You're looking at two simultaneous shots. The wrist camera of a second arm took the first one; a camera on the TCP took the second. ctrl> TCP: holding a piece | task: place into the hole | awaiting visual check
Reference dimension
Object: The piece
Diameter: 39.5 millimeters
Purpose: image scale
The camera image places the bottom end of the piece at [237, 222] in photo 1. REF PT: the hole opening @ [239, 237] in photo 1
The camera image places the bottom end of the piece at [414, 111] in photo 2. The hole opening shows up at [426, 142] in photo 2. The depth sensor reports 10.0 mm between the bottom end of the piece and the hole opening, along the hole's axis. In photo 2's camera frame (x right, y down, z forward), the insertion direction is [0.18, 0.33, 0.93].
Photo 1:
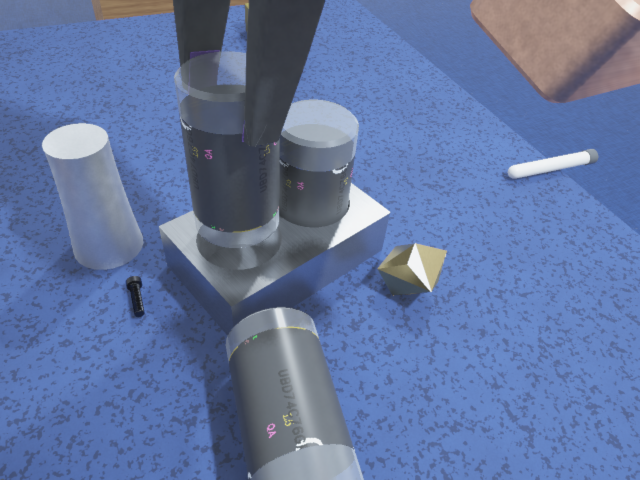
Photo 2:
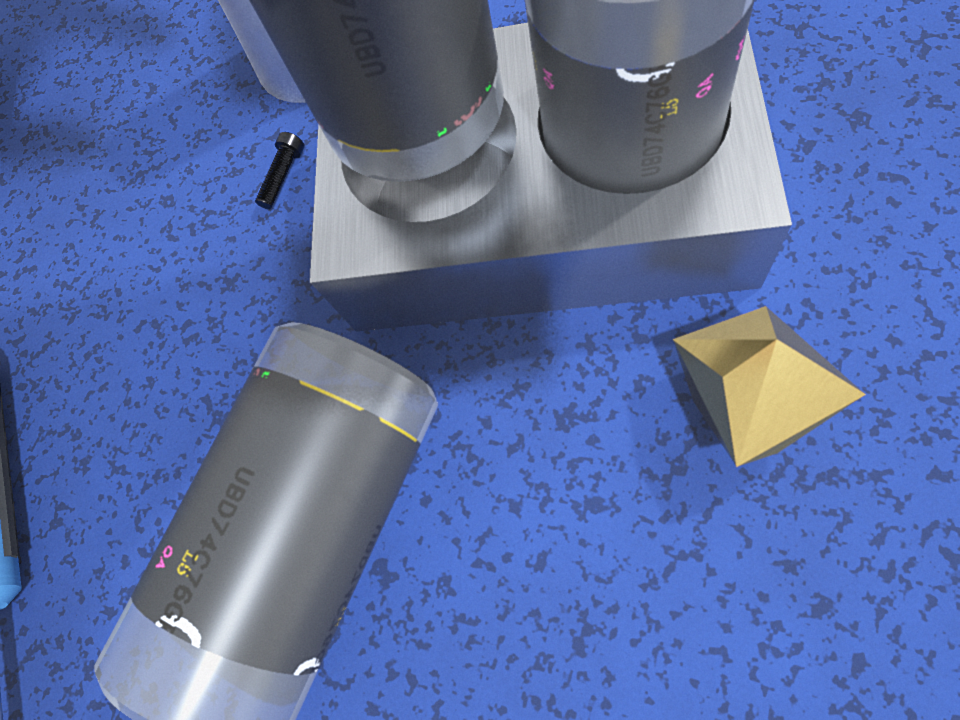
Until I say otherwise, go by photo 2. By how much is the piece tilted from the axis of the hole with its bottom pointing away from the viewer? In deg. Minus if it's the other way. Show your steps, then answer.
If it were straight, the piece would be seen about 43° from end-on
It's seen about 44° from end-on
Its top leans 44 - 43 = 1° away from the viewer, so its bottom points toward the viewer
Answer: -1

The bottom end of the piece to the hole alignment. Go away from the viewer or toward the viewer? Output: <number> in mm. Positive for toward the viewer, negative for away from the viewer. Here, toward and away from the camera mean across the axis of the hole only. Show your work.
Photo 2: bottom at [414, 111], hole at [426, 142]
Photo 1: bottom at [237, 222], hole at [239, 237]
Let g be the gap along the axis, d the offset away from photo 2's camera, and s the offset to the right in photo 2
s ≈ 0.1 mm
In photo 2 it looks 7.0 mm out along the axis: 0.64 g + 0.77 d = 7.0
In photo 1 it looks -0.4 mm across the axis (right is positive): -0.76 d + 0.65 s = -0.4
Solving: g = 10.2 mm, d = 0.6 mm
Answer: 0.6

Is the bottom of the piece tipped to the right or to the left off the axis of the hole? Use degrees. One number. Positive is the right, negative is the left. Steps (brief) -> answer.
Bottom at [414, 111]
20 mm back along its center line: [388, 37]
If it were straight, that would be at [387, 40]
The difference has a component of 2.7 px to the right
At about 5.26 px/mm, that's 2.7 / 5.26 = 0.5 mm
Its top leans asin(0.5 / 20) = 1° that way, so its bottom points to the left
Answer: -1

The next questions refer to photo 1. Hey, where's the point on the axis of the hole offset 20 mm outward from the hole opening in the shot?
[237, 207]

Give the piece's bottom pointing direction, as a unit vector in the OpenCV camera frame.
[-0.06, 0.73, 0.69]

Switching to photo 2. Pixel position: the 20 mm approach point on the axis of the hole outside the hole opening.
[402, 80]

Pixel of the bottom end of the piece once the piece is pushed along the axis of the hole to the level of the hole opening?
[426, 140]

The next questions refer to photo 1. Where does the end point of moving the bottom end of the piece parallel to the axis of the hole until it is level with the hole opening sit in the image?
[238, 237]
